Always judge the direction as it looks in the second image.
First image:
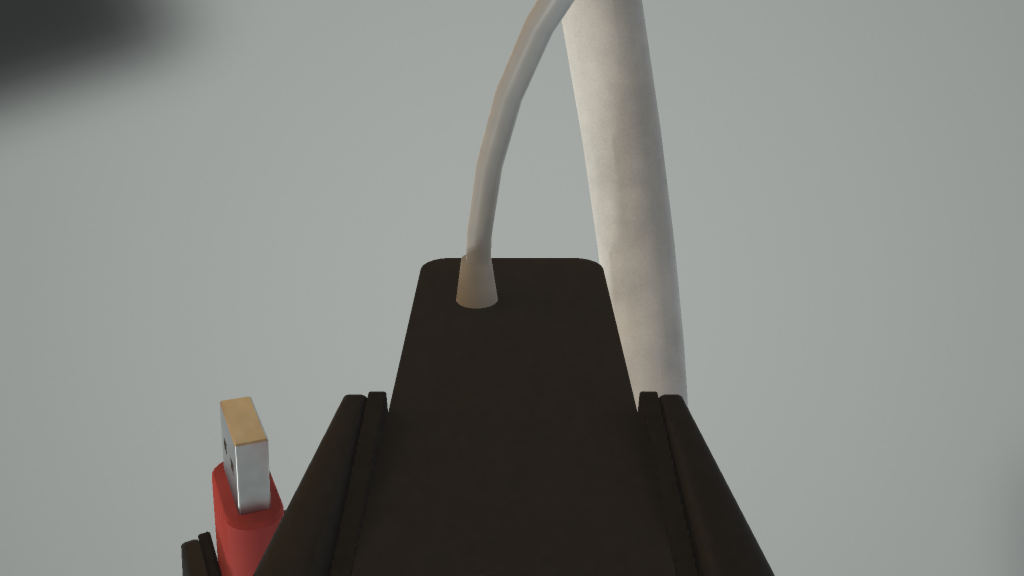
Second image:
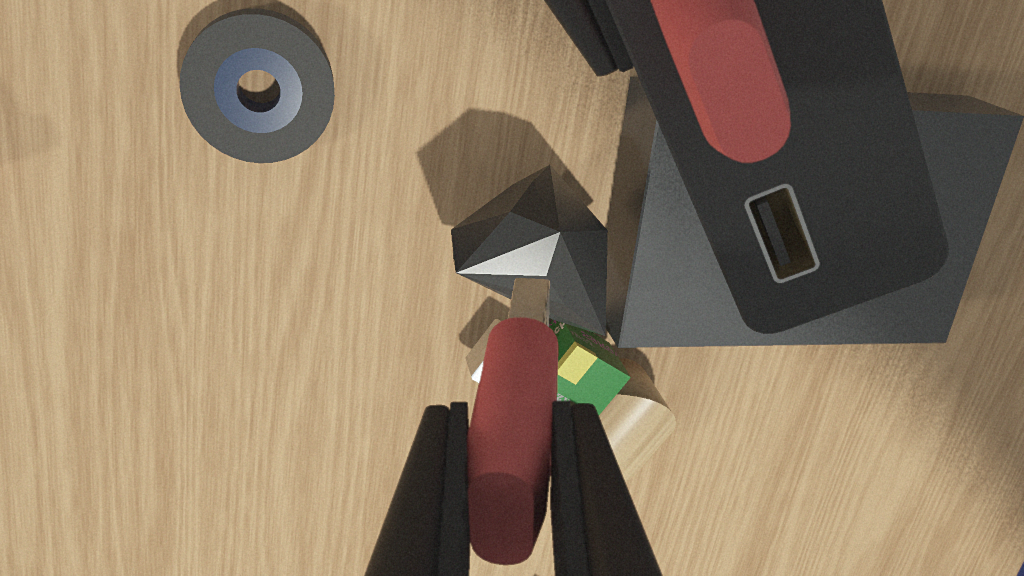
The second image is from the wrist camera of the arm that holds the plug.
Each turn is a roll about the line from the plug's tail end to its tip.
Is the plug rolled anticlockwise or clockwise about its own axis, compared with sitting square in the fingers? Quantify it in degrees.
0.2° anticlockwise
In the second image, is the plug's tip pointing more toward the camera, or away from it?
Away
